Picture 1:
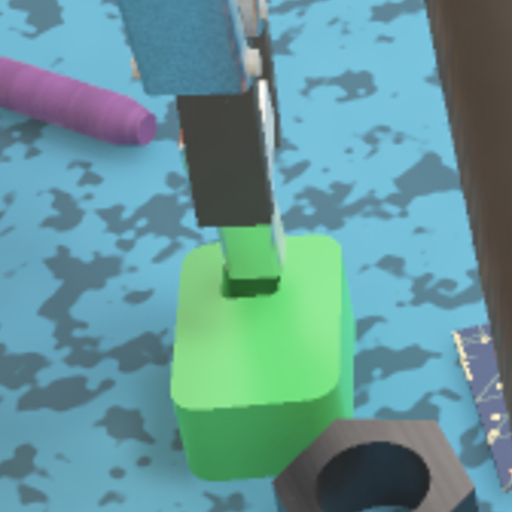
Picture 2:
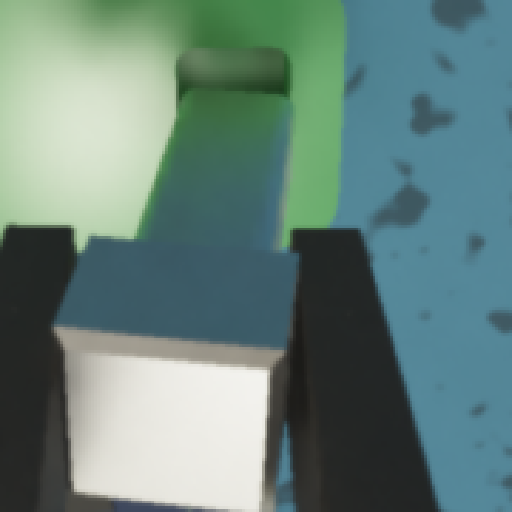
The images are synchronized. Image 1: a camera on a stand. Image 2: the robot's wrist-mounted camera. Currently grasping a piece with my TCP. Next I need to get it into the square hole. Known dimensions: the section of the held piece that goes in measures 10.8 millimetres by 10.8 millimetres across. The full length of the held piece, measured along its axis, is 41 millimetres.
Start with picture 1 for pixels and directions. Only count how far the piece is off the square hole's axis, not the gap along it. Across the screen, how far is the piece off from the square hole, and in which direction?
1.9 mm to the right

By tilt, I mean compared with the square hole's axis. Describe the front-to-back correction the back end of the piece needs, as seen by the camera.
Leaning away from the camera

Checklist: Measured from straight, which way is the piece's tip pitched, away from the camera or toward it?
The tip is pitched 8.3° away from the camera.
